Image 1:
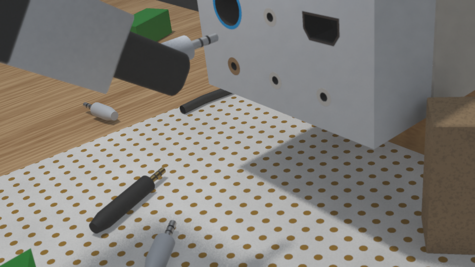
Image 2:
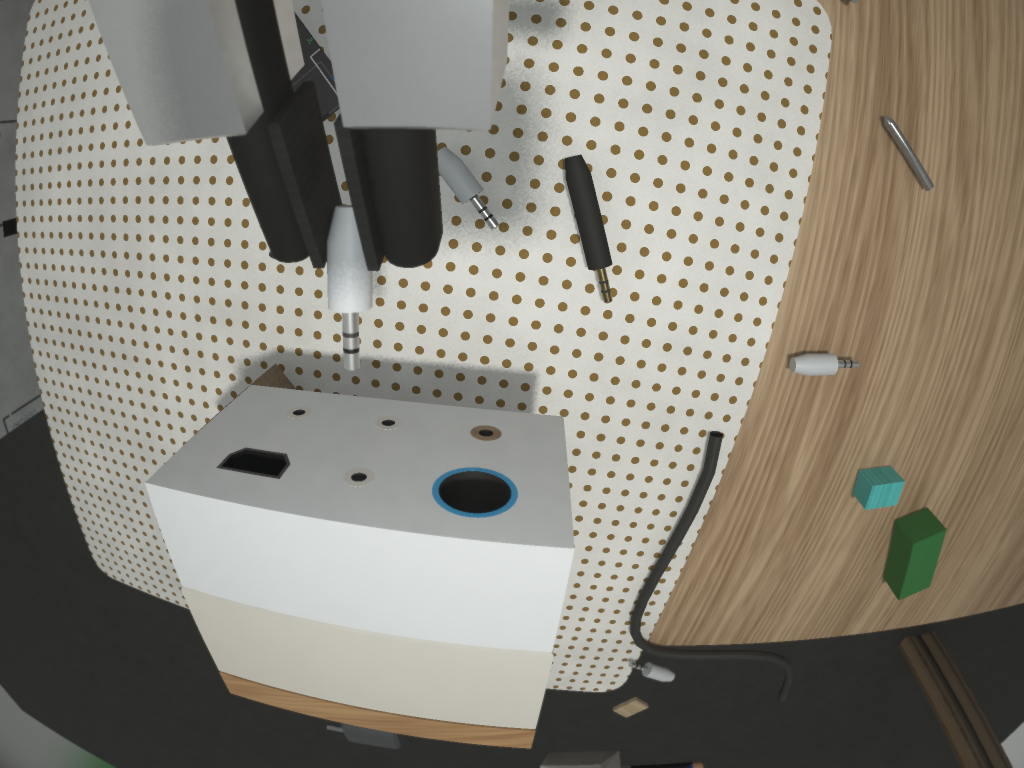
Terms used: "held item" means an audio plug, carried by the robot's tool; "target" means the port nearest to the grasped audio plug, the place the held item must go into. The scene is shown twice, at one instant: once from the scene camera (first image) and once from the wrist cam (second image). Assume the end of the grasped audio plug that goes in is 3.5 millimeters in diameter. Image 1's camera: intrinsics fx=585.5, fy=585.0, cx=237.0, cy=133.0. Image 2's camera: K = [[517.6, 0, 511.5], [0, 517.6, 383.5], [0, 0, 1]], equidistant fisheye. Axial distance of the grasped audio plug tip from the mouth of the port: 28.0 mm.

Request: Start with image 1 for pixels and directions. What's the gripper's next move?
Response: It's lined up and straight, so slide it straight in.

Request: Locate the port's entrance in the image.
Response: x=269, y=17

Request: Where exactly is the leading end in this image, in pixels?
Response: x=216, y=36

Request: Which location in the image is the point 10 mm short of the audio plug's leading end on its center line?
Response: x=195, y=44

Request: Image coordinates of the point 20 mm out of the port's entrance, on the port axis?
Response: x=232, y=30

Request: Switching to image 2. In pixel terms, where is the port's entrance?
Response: x=358, y=477

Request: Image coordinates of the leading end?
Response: x=352, y=369

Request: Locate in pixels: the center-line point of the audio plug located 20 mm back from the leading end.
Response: x=349, y=278

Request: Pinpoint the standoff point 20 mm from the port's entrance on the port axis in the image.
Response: x=353, y=402

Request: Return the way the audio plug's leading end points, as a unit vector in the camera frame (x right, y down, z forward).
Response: [-0.08, 0.91, 0.40]

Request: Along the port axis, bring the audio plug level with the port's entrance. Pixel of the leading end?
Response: x=358, y=477

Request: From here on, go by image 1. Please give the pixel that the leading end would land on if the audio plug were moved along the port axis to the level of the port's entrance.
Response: x=269, y=17
